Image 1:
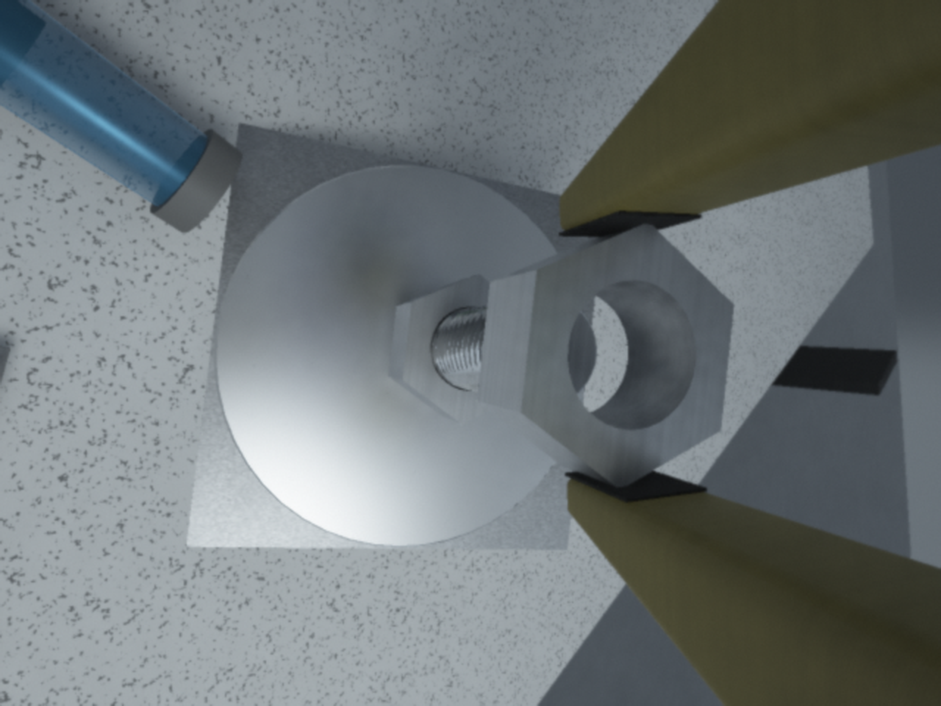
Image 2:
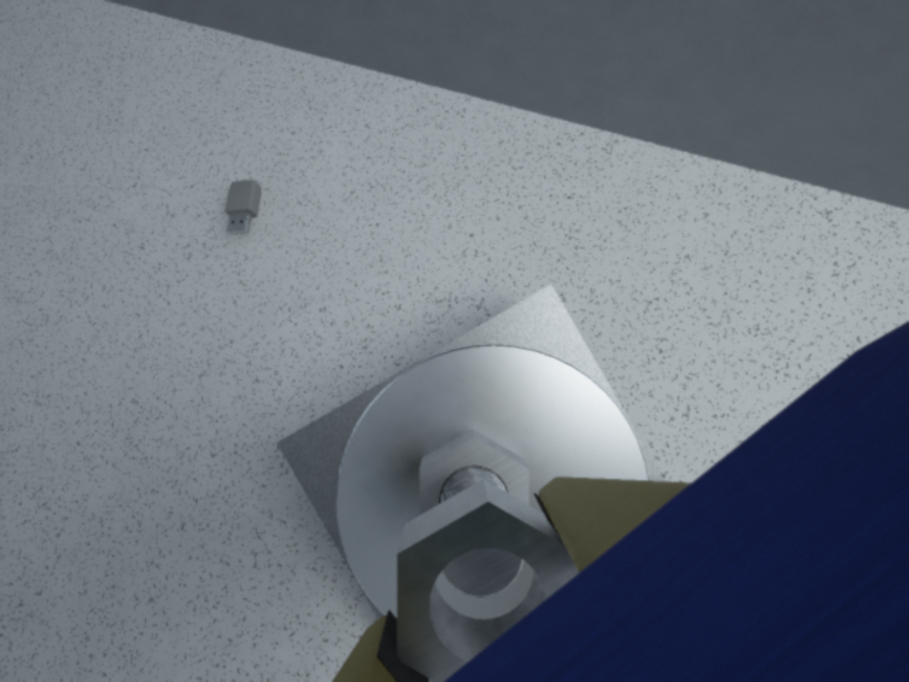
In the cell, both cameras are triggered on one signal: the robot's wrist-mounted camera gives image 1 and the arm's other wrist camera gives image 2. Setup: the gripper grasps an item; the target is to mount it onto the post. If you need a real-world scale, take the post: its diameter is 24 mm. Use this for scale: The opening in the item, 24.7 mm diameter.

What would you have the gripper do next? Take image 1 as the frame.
It's lined up and straight, so guide it straight on.
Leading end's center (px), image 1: (573, 353)
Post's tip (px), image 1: (551, 351)
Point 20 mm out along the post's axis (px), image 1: (601, 352)
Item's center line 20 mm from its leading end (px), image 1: (633, 355)
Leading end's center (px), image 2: (483, 568)
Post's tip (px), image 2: (480, 554)
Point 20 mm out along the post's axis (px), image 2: (484, 586)
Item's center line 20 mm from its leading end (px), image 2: (488, 605)
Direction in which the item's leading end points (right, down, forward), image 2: [0.00, 0.00, 1.00]
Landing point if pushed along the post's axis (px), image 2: (481, 554)
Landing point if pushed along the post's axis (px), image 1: (550, 352)
